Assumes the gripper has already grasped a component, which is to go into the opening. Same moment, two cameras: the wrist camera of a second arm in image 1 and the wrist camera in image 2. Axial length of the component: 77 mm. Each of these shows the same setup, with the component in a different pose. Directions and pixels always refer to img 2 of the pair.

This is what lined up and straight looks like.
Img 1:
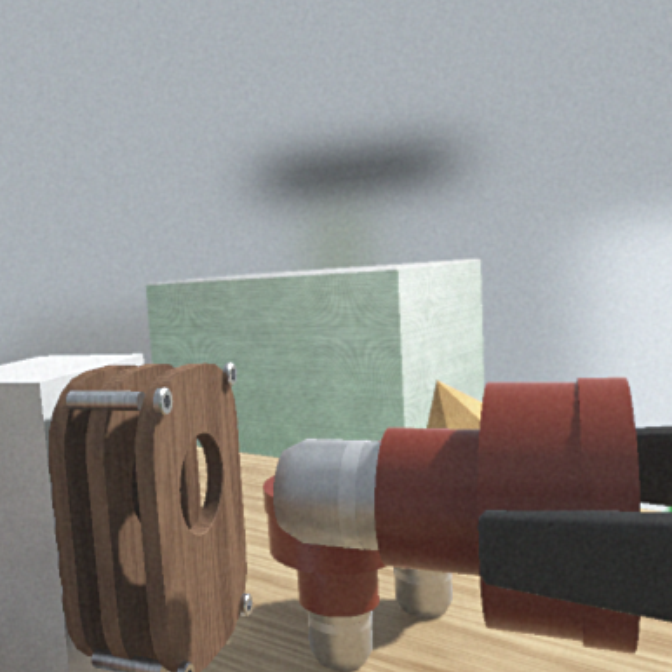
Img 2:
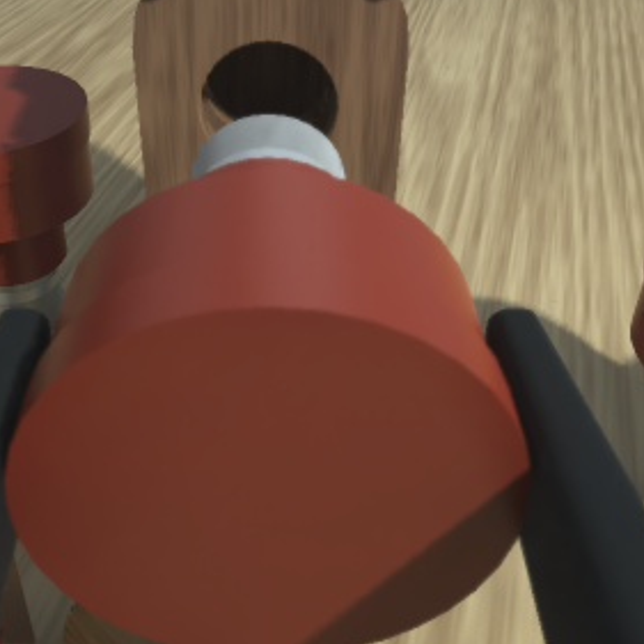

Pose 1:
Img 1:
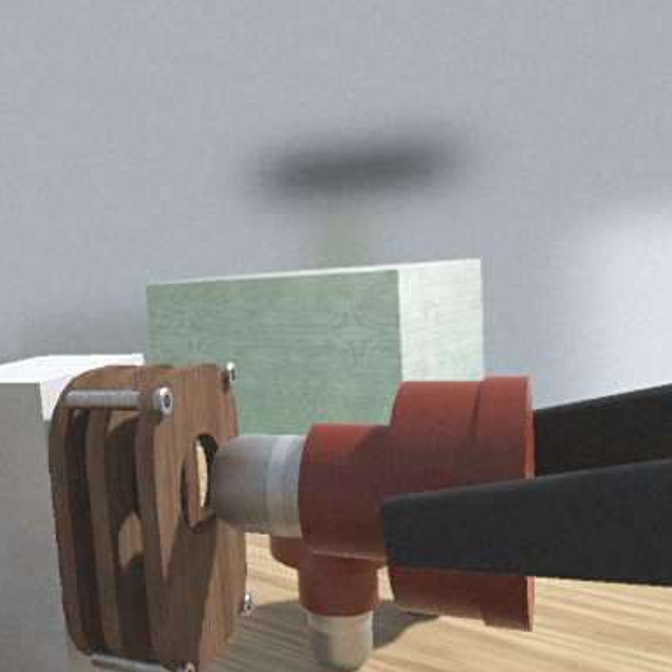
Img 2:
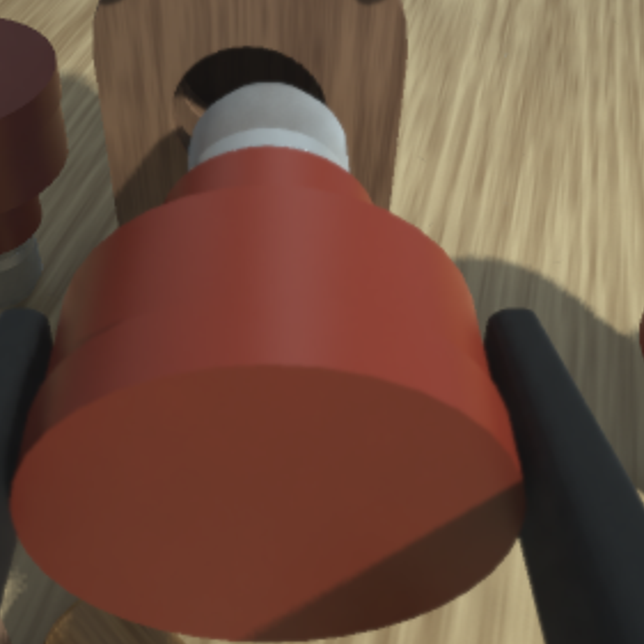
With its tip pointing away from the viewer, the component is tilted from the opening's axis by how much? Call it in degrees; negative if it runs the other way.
0.0

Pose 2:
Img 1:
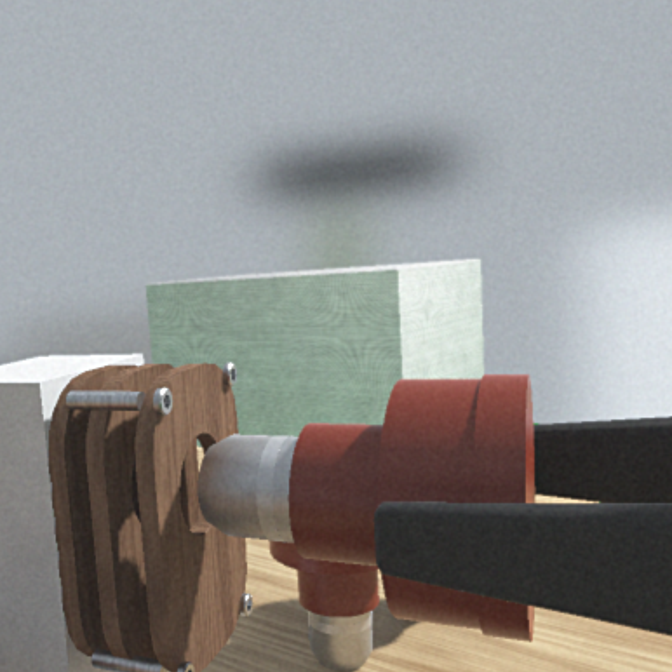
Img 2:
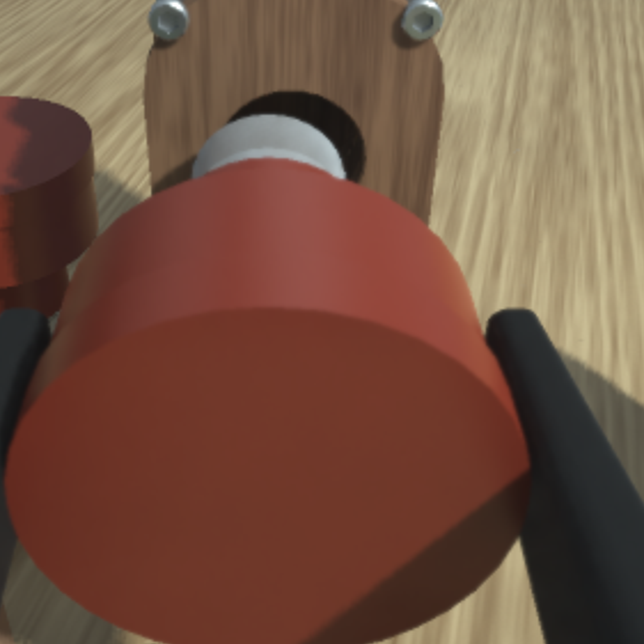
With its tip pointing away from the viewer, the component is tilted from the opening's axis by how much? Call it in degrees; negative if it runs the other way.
0.0

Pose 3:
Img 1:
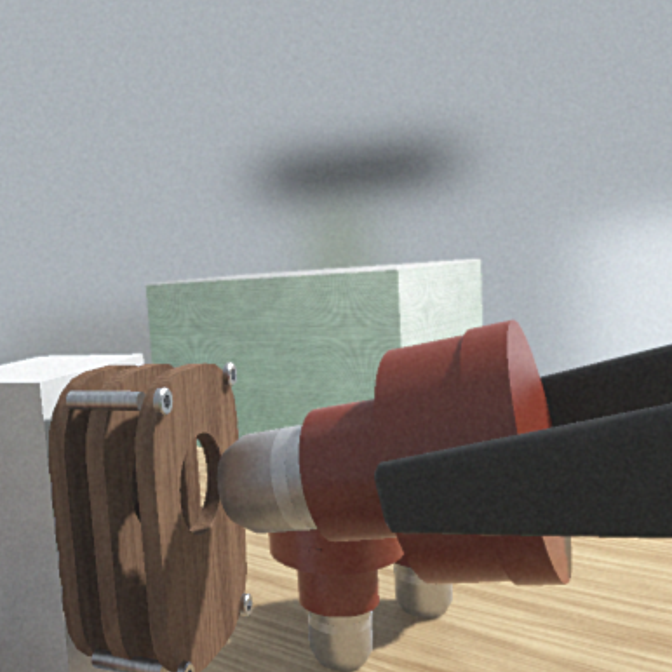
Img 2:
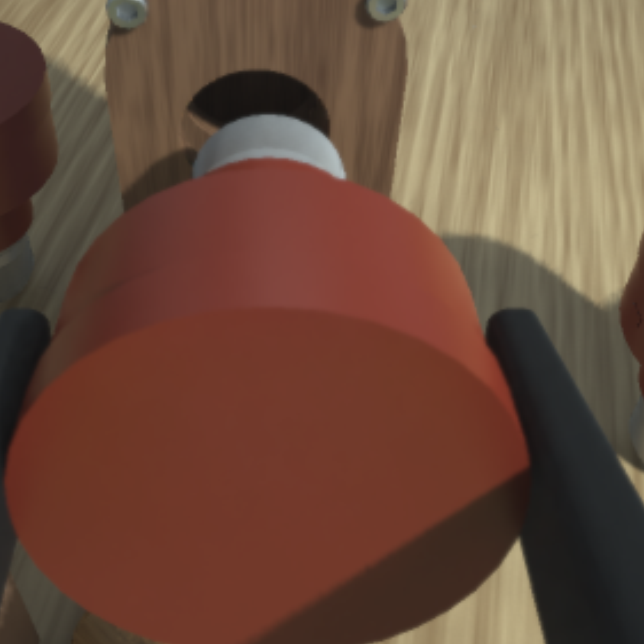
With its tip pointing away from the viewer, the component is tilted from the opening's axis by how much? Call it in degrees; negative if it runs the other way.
11.2

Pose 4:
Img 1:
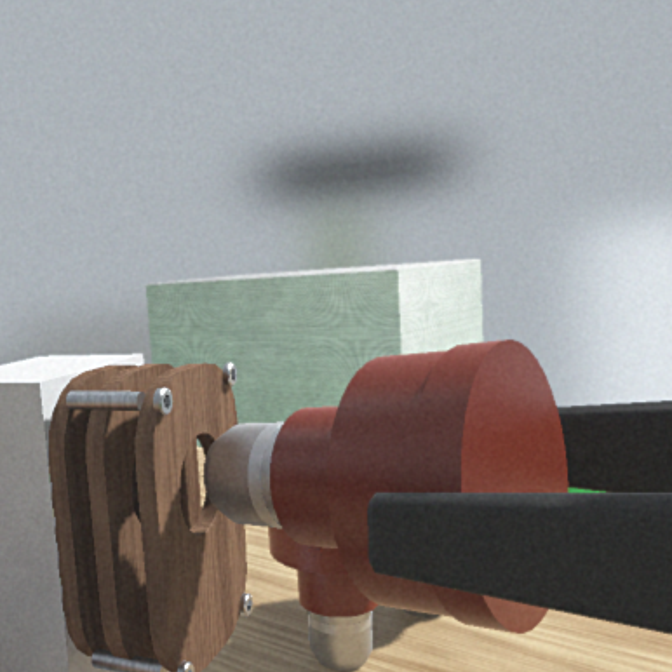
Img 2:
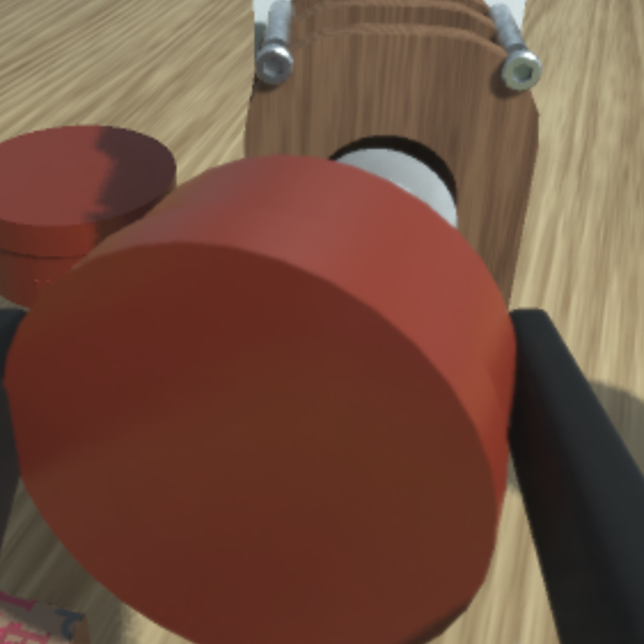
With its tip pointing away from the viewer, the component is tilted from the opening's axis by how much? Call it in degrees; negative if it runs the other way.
8.5
